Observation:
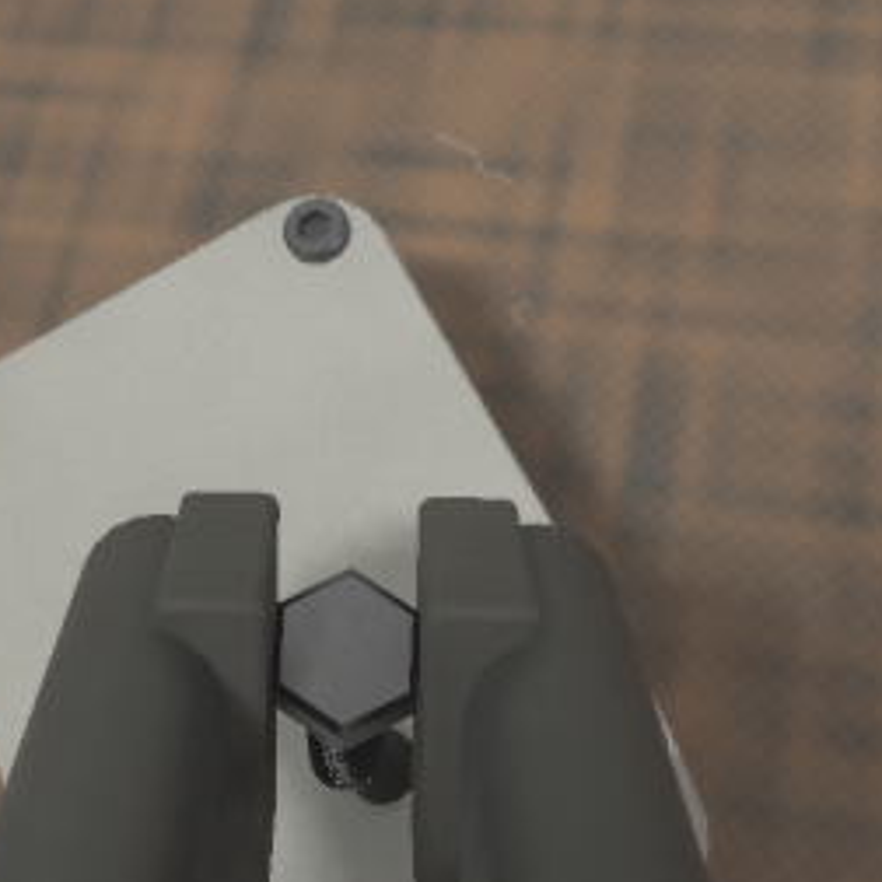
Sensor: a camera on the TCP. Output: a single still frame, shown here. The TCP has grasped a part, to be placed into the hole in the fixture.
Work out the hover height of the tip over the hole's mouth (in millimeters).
3.9 mm

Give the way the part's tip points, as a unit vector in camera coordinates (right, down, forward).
[0.02, 0.47, 0.88]

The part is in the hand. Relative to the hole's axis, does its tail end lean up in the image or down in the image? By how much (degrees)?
Down, 1°

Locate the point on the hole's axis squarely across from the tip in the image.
[369, 754]

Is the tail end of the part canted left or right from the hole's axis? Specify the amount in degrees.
Right, 14°

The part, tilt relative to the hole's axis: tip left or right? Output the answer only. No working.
Left

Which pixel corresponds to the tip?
[344, 754]

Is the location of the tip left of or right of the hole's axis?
Left

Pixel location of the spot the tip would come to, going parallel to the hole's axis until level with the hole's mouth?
[355, 763]

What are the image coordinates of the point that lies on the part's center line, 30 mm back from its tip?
[345, 674]
